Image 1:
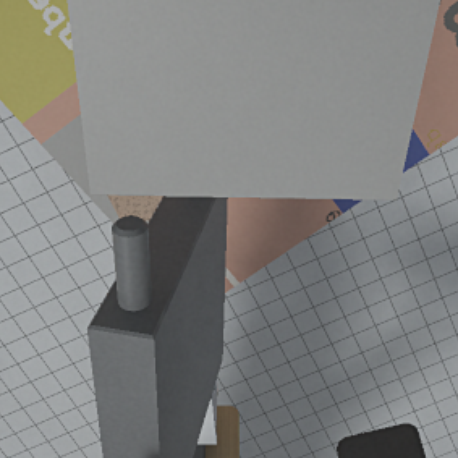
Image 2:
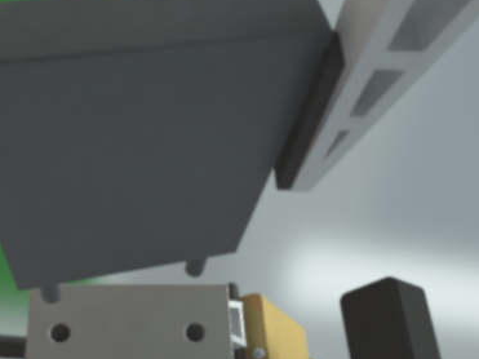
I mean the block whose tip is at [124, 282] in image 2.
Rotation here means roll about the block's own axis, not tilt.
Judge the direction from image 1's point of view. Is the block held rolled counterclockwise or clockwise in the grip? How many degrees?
Clockwise, 12 deg
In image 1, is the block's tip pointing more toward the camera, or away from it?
Toward
